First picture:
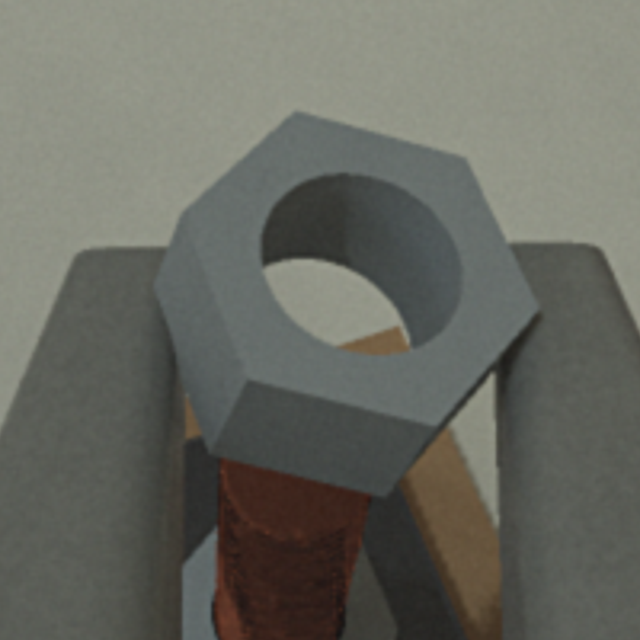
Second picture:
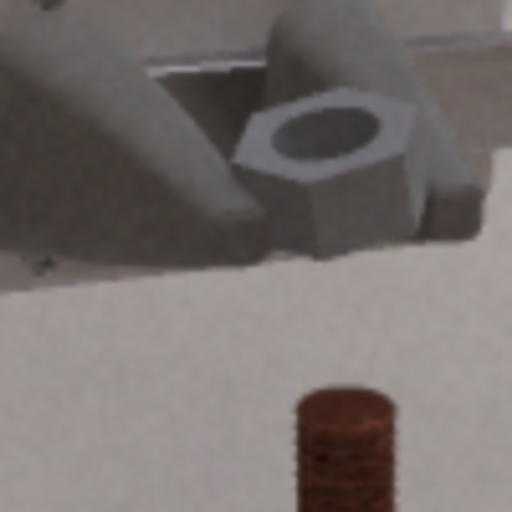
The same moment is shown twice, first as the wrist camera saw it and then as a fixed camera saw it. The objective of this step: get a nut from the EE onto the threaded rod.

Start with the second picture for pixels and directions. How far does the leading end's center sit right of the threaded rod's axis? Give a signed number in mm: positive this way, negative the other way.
-0.6
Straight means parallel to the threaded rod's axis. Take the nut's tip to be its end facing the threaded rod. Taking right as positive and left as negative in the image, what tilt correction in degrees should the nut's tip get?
-8.9°
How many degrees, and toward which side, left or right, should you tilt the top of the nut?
8.9 degrees, right
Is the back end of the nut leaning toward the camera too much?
Yes
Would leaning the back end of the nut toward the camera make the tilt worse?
Yes
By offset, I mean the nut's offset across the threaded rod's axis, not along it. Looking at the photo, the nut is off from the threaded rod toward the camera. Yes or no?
No
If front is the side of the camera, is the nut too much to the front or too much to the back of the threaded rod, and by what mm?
Too much to the back, 1.0 mm.
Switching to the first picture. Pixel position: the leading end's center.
(317, 343)
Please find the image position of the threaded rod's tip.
(298, 464)
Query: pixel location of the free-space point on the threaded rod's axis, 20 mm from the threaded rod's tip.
(313, 348)
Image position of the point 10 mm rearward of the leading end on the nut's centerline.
(362, 263)
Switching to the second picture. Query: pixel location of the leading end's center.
(340, 213)
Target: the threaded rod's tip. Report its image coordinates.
(345, 405)
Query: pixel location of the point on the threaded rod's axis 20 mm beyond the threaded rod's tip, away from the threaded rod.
(345, 242)
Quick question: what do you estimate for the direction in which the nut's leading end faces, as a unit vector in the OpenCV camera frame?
[0.15, 0.86, 0.48]
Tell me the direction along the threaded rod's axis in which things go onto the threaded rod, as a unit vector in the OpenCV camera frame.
[-0.01, 0.94, 0.35]
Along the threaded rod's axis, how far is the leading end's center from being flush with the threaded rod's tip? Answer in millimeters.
23.2 mm
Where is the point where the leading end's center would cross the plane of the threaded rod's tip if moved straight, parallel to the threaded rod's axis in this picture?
(340, 401)
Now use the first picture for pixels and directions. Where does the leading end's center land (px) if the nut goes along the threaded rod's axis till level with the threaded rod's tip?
(299, 479)
